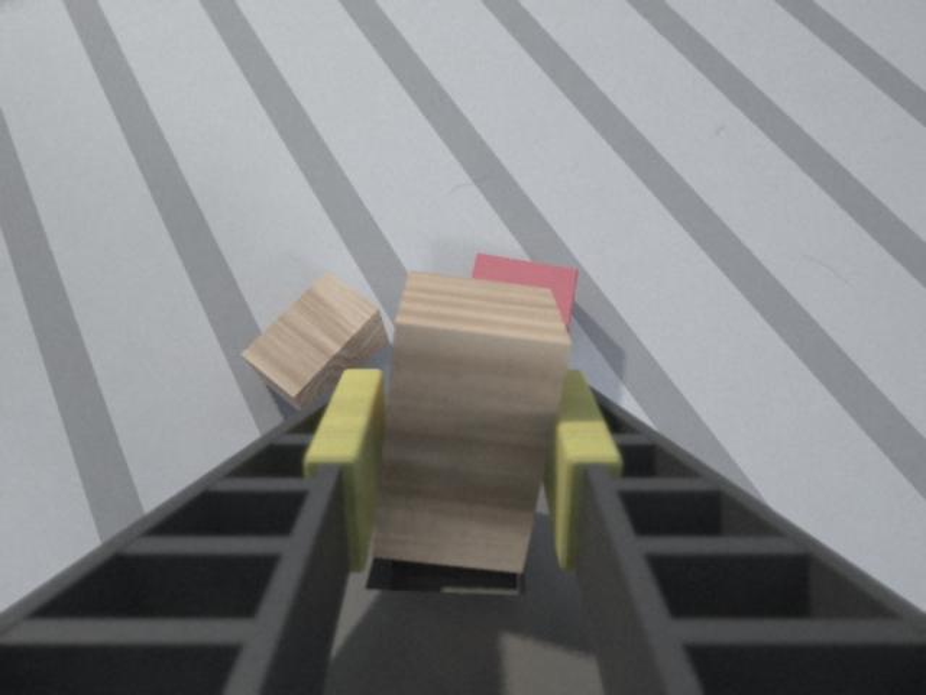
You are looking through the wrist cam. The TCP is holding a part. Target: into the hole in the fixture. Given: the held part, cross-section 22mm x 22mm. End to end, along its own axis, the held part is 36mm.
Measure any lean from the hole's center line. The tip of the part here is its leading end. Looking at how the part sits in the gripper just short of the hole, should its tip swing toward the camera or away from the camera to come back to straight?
Its tip should swing 3° toward the camera.
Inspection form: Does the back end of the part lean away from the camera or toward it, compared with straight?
The back end leans 3° toward the camera.
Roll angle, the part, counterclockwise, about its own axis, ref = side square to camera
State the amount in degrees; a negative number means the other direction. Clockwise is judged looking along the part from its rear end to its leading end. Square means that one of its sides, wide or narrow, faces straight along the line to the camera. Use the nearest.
4
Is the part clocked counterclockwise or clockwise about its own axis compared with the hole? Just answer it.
Counterclockwise
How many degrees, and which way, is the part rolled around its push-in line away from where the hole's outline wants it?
3° counterclockwise.
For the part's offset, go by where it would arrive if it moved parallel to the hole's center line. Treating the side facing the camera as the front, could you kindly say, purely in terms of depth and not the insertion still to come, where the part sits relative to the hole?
In front of it
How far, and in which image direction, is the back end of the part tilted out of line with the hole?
8° to the right
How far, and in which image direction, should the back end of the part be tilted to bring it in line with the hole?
8° to the left
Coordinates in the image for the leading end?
x=449, y=516
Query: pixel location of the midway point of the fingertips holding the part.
x=463, y=416
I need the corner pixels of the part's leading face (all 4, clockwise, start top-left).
x=388, y=469, x=511, y=483, x=521, y=572, x=371, y=556
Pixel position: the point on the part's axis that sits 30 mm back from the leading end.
x=475, y=346
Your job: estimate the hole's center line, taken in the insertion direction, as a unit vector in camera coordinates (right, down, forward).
[0.00, 0.94, 0.35]
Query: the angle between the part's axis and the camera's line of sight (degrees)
52°
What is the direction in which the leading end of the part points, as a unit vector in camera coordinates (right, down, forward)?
[-0.13, 0.91, 0.39]
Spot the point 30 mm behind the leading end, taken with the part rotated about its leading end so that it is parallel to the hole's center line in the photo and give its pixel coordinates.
x=447, y=340
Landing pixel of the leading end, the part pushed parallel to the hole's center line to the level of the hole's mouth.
x=449, y=546
